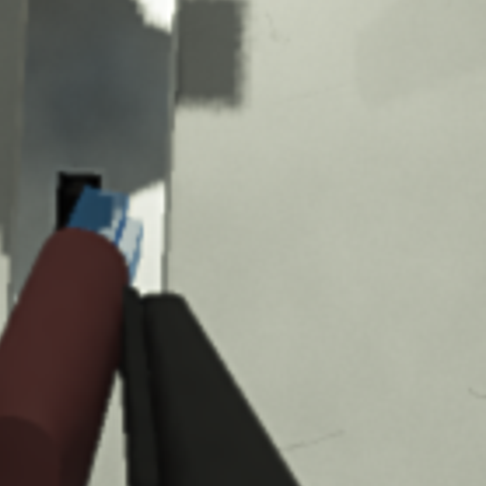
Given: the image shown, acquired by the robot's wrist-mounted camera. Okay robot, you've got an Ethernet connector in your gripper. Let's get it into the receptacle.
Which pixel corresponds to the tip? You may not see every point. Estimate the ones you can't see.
[105, 228]

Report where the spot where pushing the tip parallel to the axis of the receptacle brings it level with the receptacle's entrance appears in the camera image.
[103, 186]

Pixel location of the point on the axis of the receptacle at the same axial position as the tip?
[77, 255]

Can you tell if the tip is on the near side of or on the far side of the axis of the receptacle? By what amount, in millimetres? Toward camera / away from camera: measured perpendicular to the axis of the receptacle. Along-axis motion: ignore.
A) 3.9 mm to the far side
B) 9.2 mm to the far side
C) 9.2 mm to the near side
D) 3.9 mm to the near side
D

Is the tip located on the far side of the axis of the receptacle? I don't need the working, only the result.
No

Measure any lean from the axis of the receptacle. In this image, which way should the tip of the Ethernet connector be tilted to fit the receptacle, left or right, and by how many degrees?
Left, 13 degrees

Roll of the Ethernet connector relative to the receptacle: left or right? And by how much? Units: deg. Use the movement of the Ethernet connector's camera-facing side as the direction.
Left, 1°
